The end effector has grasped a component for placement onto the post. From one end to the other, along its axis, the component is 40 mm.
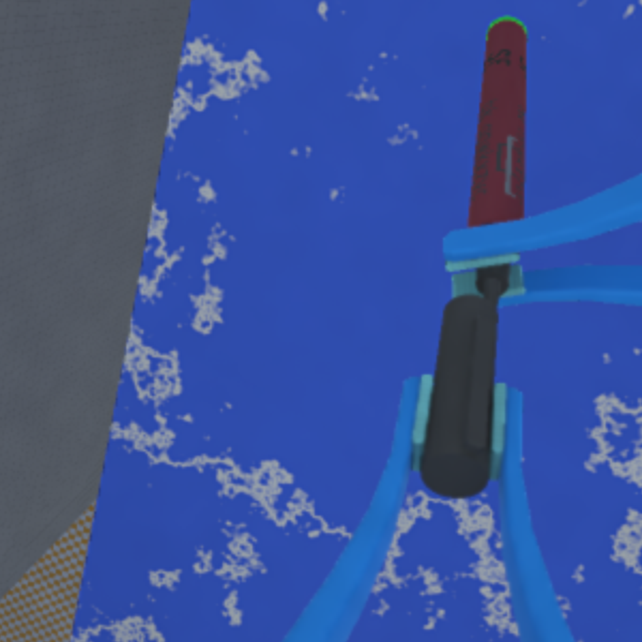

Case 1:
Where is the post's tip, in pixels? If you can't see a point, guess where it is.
(490, 315)
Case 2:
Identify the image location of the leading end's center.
(470, 314)
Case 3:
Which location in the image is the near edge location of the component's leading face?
(472, 293)
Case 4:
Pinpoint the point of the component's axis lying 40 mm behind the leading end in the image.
(454, 474)
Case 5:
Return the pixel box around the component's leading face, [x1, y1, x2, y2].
[443, 293, 498, 335]
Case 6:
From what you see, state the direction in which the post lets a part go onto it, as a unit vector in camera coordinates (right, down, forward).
[0.10, -0.60, 0.80]
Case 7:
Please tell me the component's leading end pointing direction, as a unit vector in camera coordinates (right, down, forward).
[0.10, -0.56, 0.82]
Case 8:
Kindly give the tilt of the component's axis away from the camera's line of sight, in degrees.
41°
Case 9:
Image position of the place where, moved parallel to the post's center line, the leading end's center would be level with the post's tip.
(470, 313)
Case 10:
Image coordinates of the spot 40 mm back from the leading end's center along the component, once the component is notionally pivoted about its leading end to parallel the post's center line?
(456, 481)
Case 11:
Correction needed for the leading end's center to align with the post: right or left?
right
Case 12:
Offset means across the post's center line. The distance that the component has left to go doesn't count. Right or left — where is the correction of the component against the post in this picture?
Right
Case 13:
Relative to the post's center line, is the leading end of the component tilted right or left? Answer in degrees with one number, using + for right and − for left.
1
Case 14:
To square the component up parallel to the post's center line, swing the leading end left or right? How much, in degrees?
left, 1°
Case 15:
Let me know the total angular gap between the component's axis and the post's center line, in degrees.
3°
